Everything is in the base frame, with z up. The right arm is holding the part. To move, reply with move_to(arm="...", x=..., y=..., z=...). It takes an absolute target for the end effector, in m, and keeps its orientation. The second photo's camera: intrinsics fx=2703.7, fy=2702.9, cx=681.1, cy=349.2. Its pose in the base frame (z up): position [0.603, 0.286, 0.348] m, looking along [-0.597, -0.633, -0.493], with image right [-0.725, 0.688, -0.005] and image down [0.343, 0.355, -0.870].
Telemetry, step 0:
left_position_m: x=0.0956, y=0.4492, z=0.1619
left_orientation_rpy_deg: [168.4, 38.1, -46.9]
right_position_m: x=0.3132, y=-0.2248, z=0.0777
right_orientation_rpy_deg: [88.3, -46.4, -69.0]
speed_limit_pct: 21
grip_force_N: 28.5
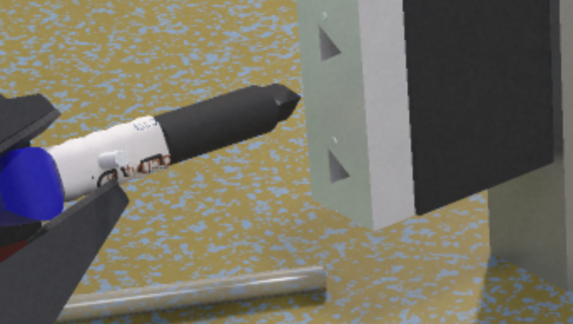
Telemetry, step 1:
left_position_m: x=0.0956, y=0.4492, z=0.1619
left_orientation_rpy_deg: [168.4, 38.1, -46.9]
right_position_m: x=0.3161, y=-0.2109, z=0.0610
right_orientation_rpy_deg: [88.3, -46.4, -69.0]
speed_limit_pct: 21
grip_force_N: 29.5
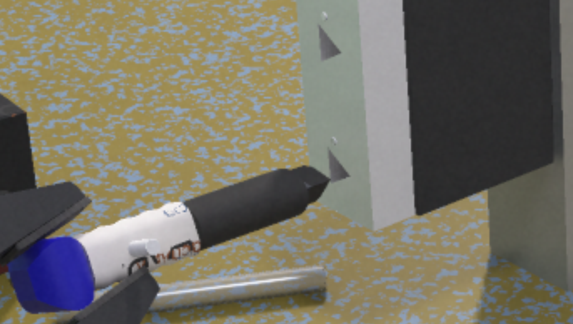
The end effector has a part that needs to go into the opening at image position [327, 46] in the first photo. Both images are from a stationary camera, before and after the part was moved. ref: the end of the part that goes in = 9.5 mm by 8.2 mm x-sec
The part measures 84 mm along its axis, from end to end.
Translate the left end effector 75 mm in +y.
move_to(arm="left", x=0.0956, y=0.5242, z=0.1619)
